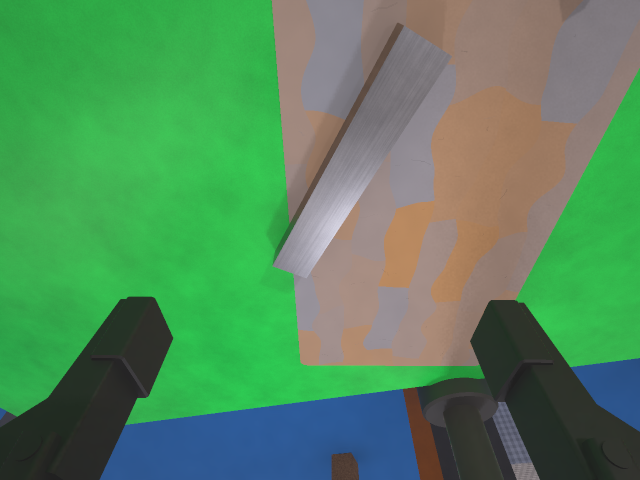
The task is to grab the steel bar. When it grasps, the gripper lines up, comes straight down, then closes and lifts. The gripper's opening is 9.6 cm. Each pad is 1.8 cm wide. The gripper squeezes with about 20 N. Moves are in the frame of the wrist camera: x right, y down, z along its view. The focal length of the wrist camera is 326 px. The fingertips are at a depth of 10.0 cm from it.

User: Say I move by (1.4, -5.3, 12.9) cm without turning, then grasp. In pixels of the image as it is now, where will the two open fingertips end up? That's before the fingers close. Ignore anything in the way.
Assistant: (272, 198) and (408, 199)

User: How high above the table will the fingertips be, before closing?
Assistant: 0.7 cm

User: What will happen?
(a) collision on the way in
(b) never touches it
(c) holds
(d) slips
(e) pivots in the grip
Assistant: e
